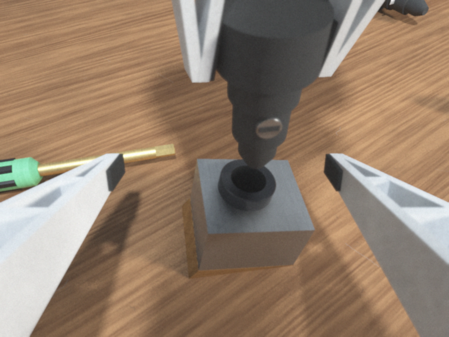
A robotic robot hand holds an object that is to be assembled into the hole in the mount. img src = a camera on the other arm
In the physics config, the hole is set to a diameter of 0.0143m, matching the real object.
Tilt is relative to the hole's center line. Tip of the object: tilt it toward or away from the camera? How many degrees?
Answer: Toward, 7°

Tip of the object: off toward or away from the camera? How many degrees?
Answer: Away, 7°

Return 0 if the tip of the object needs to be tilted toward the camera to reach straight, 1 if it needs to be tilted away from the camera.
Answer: 0

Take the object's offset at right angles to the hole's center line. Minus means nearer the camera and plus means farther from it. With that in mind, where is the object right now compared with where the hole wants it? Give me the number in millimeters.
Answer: +2.1 mm

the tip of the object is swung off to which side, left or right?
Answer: right
